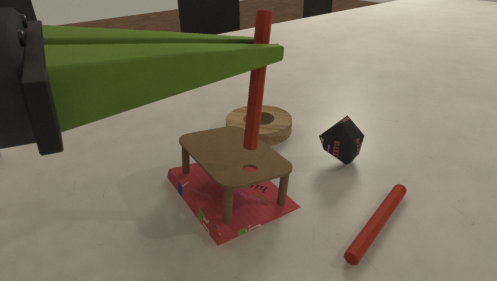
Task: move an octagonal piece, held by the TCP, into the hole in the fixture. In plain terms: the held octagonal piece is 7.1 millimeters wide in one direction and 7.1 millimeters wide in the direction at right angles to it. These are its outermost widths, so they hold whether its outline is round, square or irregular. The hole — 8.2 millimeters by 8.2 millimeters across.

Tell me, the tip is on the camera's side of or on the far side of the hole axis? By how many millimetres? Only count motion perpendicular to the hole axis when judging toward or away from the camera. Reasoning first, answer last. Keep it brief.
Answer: Tip at (250, 148), hole at (250, 168)
Gap along the axis ≈ 12.7 mm
Pushed straight in, it lands at (248, 168)
Its miss has a component of 0.6 px towards the camera
Scale that way ≈ 0.93 px/mm
Offset = 0.6 / 0.93 = 0.6 mm
=> Camera's side, 0.6 mm
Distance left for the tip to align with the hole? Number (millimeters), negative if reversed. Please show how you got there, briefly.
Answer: Tip at (250, 148), hole at (250, 168)
Gap along the axis ≈ 12.7 mm
Pushed straight in, it lands at (248, 168)
Its miss has a component of 1.7 px left
Scale that way ≈ 1.83 px/mm
Offset = 1.7 / 1.83 = 0.9 mm
=> -0.9
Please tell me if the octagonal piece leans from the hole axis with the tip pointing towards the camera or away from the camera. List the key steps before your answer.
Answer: If it were straight, the octagonal piece would be seen about 63° from end-on
It's seen about 70° from end-on
Its rear end leans 70 - 63 = 7° away from the camera, so its tip points towards the camera
=> Towards
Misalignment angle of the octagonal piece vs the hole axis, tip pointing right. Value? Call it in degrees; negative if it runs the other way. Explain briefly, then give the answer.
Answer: Tip at (250, 148)
50 mm back along its center line: (260, 52)
If it were straight, that would be at (258, 53)
The difference has a component of 1.9 px right
At about 2.09 px/mm, that's 1.9 / 2.09 = 0.9 mm
Its rear end leans asin(0.9 / 50) = 1° that way, so its tip points left
=> -1
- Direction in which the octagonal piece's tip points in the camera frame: [-0.10, 0.94, 0.32]
